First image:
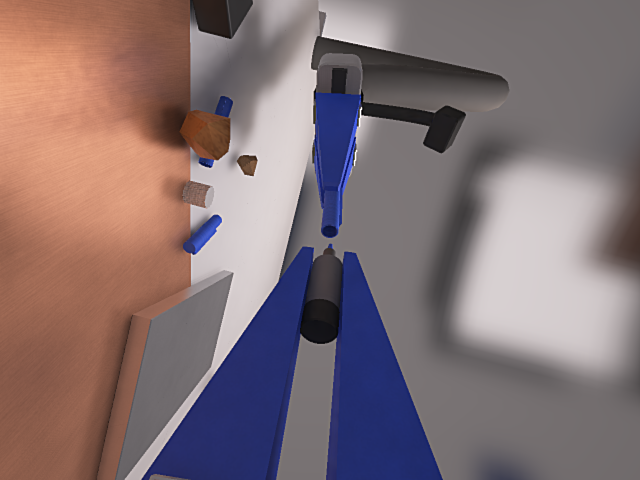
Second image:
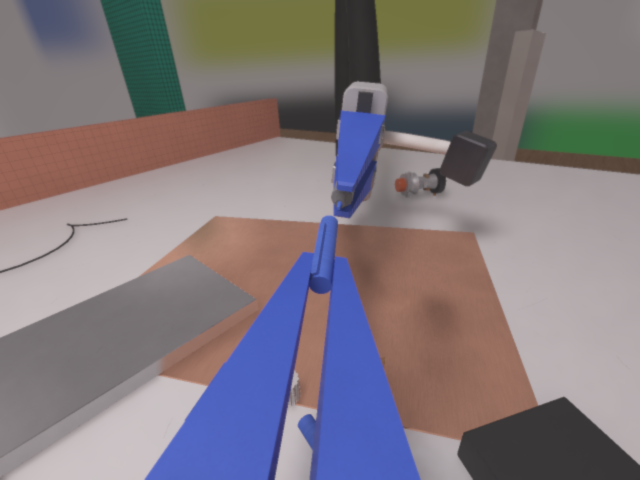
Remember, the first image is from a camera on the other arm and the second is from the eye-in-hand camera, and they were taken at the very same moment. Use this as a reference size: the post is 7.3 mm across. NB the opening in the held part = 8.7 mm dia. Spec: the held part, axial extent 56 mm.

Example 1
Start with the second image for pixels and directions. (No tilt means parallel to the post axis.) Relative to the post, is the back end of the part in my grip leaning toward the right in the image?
Yes
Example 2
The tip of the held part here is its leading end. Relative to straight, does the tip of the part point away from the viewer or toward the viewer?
toward
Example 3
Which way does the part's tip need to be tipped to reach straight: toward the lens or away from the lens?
Away from the lens, by 1.9°.
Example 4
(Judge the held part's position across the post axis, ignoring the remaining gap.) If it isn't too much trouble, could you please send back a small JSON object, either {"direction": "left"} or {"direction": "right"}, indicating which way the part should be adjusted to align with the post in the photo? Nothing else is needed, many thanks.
{"direction": "right"}
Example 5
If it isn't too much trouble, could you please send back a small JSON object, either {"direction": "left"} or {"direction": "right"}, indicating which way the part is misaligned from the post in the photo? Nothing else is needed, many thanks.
{"direction": "left"}
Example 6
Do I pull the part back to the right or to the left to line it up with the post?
right
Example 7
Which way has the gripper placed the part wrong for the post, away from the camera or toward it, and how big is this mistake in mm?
Away from the camera, 2.1 mm.
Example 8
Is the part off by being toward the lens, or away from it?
Away from the lens, 2.1 mm.
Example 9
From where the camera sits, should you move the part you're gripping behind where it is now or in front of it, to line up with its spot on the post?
In front
